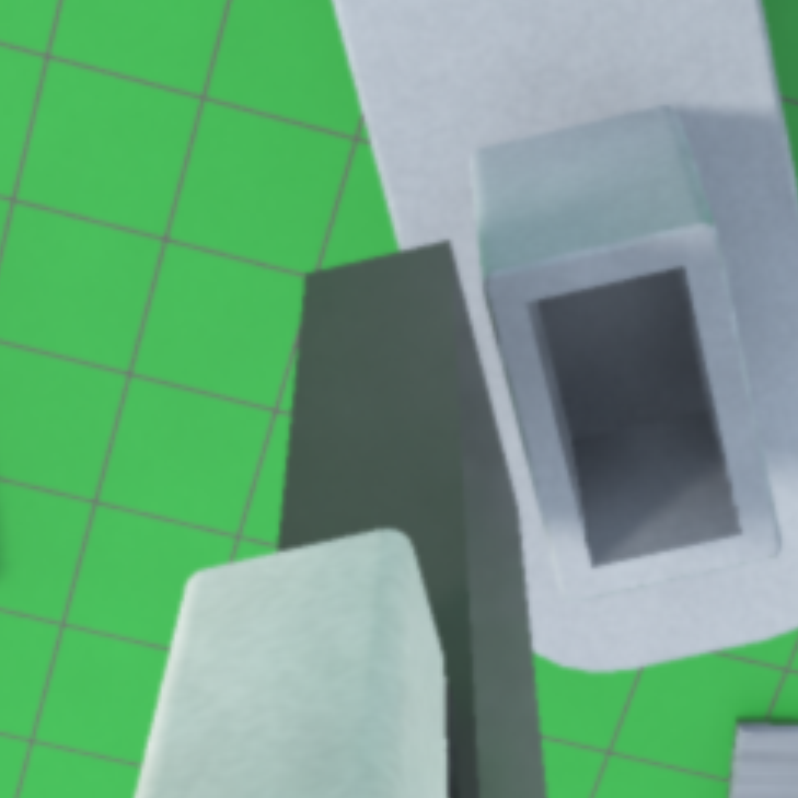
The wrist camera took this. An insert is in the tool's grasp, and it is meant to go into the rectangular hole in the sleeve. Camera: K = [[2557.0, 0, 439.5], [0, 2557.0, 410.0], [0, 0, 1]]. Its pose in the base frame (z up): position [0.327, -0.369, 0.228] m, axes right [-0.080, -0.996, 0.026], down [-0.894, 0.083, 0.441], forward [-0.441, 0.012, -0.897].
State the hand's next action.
Swing the insert's tail end 3° away from the viewer, pivoting on its tip. Shift the insert 16.3 mm to the right and 6.0 mm away from the viewer. Then push it straight in.

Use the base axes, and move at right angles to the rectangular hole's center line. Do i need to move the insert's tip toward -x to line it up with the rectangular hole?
yes

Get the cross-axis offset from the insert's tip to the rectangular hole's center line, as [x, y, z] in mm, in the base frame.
[-5.2, -16.6, 0.0]

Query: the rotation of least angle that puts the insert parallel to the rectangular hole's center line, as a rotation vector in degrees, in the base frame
[0, -3, 0]

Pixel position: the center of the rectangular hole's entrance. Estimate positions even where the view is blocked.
(636, 421)

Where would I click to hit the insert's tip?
(414, 393)

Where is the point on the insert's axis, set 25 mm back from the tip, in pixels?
(415, 540)

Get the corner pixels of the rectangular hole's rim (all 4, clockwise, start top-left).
(525, 302), (684, 265), (742, 534), (591, 568)

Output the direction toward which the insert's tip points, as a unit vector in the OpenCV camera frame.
[-0.01, -0.39, 0.92]

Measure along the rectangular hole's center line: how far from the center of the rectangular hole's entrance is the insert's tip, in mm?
2.6 mm

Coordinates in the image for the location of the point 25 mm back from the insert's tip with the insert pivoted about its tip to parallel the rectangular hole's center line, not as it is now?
(420, 559)

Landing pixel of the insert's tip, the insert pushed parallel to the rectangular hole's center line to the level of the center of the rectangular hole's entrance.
(413, 378)

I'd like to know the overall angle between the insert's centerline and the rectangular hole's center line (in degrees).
3°
